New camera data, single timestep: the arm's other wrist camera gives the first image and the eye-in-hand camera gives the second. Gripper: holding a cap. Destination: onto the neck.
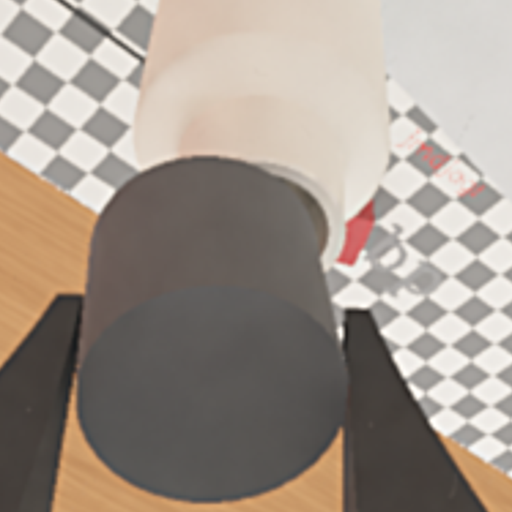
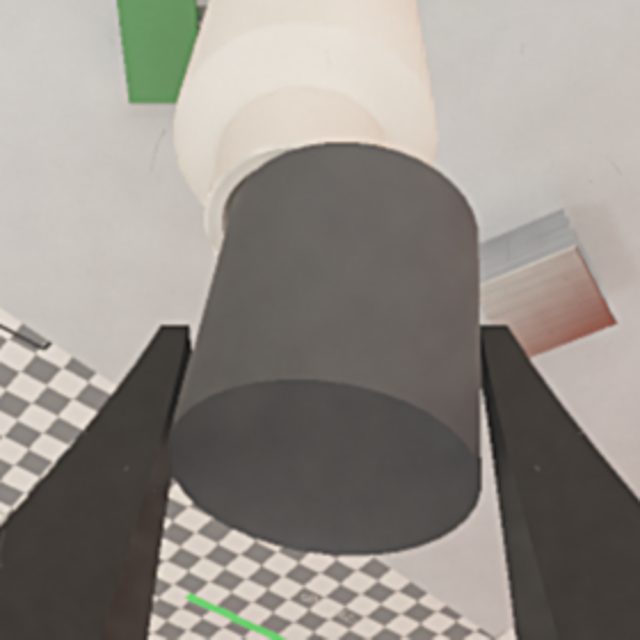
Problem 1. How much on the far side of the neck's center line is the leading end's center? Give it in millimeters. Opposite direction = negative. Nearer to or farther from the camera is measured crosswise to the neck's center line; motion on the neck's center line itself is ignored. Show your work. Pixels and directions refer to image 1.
Image 1: leading end at (204, 257), neck at (256, 231)
Image 2: leading end at (353, 234), neck at (299, 225)
Let g be the gap along the axis, d the offset away from image 1's camera, and s the offset to the right in image 1
s ≈ -6.5 mm
In image 1 it looks 3.8 mm out along the axis: 0.62 g + 0.78 d + 0.03 s = 3.8
In image 2 it looks 0.7 mm out along the axis: 0.59 g - 0.81 d + 0.02 s = 0.7
Solving: g = 4.0 mm, d = 1.9 mm
=> 1.9

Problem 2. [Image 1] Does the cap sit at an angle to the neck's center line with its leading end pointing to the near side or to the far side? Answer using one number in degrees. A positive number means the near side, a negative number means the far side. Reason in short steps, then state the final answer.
Leading end at (204, 257)
30 mm back along its center line: (213, 395)
If it were straight, that would be at (185, 429)
The difference has a component of 32.1 px to the near side
At about 6.11 px/mm, that's 32.1 / 6.11 = 5.3 mm
Its tail end leans asin(5.3 / 30) = 10° that way, so its leading end points to the far side
=> -10

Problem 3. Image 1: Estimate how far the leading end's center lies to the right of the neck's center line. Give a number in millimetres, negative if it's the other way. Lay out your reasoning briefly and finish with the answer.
Leading end at (204, 257), neck at (256, 231)
Gap along the axis ≈ 3.9 mm
Pushed straight on, it lands at (206, 238)
Its miss has a component of 49.1 px left
Scale that way ≈ 7.58 px/mm
Offset = 49.1 / 7.58 = 6.5 mm
=> -6.5
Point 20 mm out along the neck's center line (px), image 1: (250, 335)
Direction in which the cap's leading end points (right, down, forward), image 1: [-0.11, -0.55, 0.83]
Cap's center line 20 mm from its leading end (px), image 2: (335, 376)
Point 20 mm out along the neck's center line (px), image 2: (292, 338)
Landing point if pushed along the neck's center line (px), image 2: (353, 215)

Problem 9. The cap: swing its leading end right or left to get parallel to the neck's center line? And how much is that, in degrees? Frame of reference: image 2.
6° left

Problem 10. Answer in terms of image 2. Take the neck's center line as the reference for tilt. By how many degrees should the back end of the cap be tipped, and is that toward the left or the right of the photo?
6°, toward the right.
